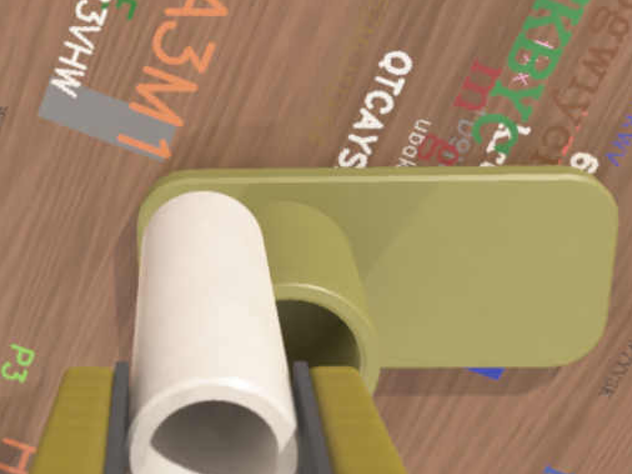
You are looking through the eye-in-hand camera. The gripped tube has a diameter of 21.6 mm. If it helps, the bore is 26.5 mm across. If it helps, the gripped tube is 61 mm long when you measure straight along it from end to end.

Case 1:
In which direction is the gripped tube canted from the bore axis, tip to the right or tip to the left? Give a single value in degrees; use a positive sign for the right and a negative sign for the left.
-2

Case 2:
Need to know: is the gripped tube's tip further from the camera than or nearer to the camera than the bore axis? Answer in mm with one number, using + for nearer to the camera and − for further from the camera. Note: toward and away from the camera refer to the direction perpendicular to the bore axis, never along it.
26

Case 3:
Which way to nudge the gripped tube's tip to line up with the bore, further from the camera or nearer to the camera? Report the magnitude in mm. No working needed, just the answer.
26 mm further

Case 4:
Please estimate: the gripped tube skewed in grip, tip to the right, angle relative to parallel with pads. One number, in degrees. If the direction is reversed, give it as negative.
0

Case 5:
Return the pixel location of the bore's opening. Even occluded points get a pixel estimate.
(290, 365)

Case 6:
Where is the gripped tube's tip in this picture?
(202, 247)

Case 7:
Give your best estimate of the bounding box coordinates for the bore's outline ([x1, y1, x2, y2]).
[220, 303, 360, 425]

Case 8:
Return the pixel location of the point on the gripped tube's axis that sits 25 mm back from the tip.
(206, 315)

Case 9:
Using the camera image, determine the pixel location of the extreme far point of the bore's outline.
(292, 426)

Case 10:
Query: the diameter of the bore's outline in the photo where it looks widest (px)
141

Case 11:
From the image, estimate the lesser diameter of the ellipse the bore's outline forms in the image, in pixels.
123

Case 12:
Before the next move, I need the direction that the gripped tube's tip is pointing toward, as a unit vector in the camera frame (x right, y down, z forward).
[0.00, -0.32, 0.95]

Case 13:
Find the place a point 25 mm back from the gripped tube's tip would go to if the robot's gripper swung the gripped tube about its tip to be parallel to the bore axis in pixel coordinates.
(199, 315)

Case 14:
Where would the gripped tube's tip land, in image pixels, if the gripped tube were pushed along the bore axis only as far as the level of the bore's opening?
(202, 241)
